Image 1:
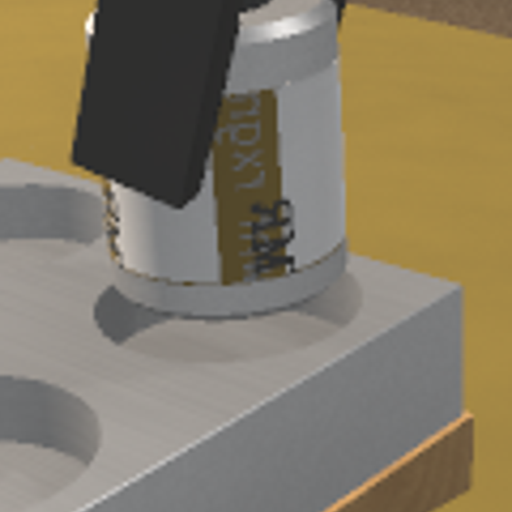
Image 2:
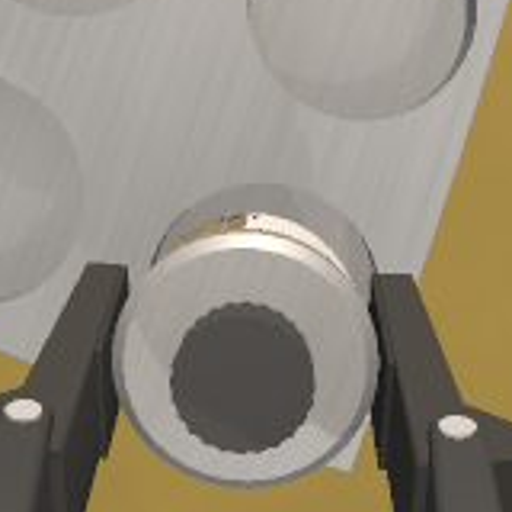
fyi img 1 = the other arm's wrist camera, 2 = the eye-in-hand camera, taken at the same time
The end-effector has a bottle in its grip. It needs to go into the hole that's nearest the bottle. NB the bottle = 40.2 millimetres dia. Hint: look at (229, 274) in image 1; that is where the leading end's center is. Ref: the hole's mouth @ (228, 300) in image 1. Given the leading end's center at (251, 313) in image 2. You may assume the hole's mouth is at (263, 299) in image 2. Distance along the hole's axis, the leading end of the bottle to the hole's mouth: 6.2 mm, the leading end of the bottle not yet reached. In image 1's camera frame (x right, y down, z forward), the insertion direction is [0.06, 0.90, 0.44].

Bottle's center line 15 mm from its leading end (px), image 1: (223, 192)
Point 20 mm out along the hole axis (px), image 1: (220, 193)
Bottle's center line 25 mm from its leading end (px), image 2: (248, 338)
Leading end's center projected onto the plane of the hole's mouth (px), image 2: (251, 308)
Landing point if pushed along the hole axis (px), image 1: (232, 307)
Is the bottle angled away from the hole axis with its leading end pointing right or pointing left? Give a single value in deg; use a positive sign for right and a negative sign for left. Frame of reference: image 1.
0
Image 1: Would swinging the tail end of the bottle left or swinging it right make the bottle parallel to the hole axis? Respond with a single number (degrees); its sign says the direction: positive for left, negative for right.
0
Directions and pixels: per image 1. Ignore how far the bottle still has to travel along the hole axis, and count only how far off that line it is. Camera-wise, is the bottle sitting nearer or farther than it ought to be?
nearer
